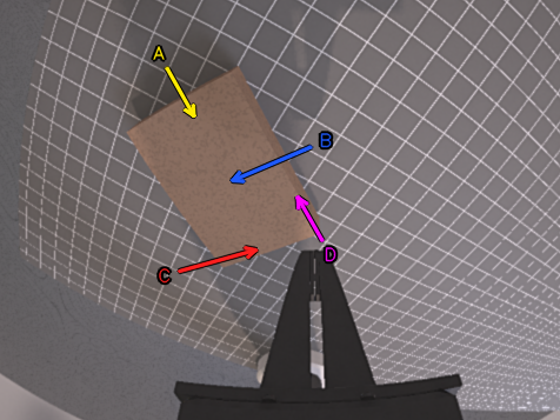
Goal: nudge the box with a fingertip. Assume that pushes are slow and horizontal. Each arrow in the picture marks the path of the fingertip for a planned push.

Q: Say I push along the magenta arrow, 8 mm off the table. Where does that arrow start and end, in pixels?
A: From [322, 240] to [297, 197]

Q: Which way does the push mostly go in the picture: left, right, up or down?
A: up

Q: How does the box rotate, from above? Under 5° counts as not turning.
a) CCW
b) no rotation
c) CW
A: a
